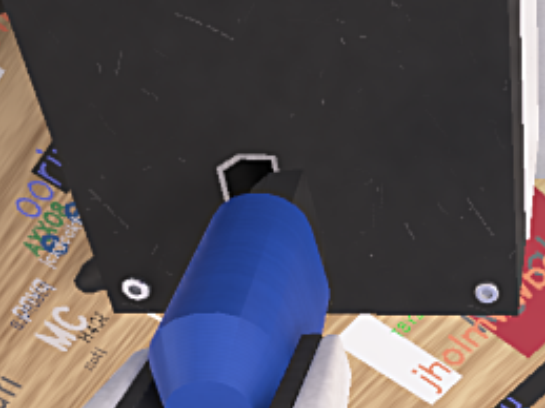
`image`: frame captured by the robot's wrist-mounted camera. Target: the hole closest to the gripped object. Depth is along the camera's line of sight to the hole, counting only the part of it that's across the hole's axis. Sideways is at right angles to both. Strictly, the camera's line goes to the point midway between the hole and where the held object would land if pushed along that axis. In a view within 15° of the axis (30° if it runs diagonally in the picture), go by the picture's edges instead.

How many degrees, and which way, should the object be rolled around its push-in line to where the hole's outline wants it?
6° clockwise.
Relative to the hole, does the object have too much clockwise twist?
No.
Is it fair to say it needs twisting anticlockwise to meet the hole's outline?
No
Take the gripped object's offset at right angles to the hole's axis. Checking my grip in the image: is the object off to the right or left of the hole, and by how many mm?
Right, 5.2 mm
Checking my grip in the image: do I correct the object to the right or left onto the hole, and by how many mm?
Left, 5.2 mm
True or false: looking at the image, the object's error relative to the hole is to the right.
True
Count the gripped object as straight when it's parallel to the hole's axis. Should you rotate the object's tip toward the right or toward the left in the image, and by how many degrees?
Toward the right, 6°
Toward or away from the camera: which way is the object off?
Toward the camera
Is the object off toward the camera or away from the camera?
toward the camera
